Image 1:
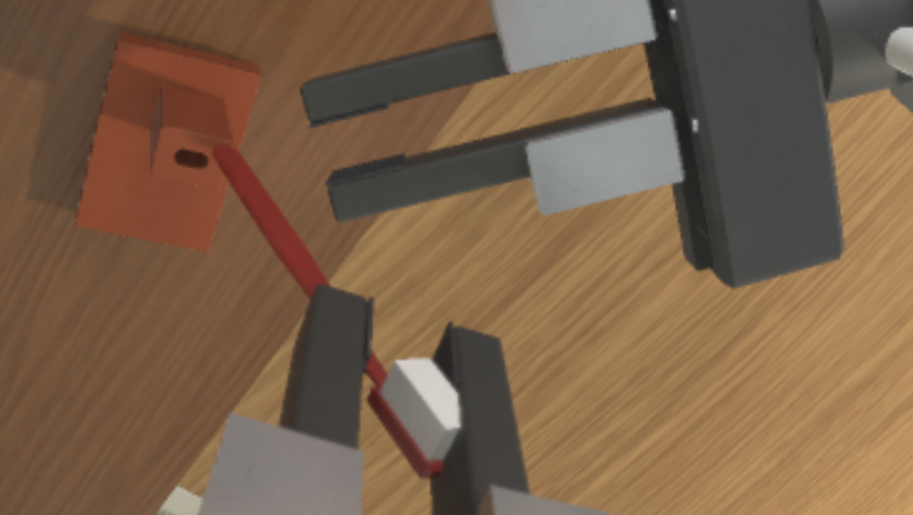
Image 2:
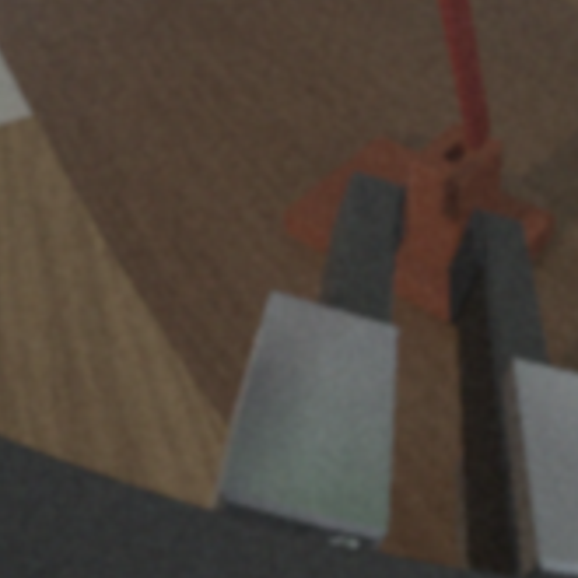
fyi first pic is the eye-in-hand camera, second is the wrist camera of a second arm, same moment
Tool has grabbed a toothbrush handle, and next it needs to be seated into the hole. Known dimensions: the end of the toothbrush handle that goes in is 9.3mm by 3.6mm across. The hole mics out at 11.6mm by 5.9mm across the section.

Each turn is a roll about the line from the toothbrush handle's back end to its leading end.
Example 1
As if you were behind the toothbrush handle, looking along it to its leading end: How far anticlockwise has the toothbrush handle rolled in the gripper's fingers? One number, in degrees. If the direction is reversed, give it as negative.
-0.8
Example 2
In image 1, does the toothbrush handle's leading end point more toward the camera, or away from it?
away
